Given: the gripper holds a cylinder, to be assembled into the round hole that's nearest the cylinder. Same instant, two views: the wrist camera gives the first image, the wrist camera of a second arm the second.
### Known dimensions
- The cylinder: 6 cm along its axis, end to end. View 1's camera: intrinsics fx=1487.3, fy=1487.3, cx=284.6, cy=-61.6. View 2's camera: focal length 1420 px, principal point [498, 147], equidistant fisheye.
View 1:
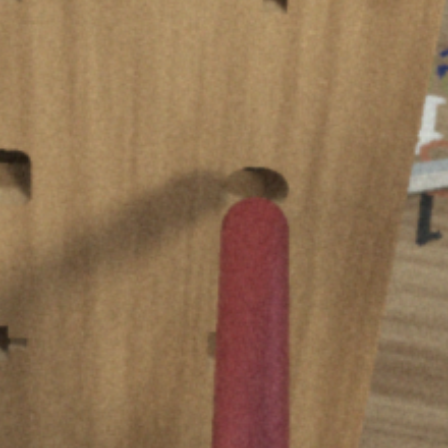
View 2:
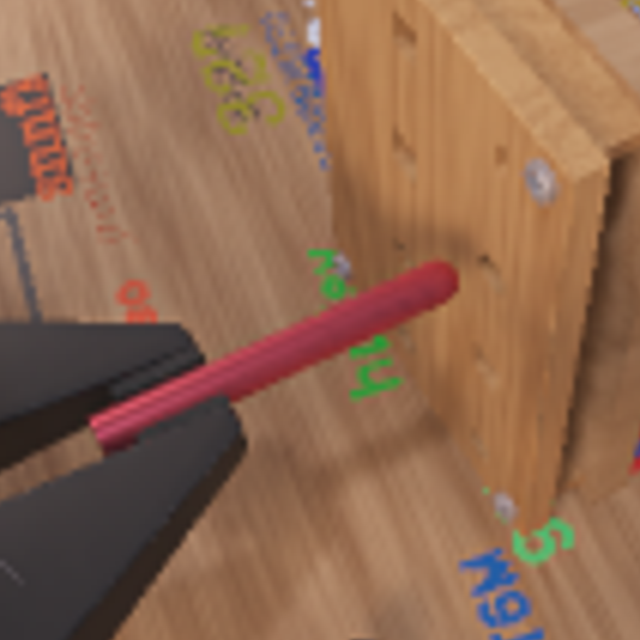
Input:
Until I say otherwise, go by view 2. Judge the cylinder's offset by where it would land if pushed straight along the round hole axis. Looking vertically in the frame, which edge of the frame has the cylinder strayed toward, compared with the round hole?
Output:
The top edge

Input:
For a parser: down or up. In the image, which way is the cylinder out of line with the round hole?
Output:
up

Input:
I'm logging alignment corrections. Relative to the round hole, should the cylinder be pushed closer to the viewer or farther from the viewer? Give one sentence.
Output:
It should be pushed farther from the viewer.
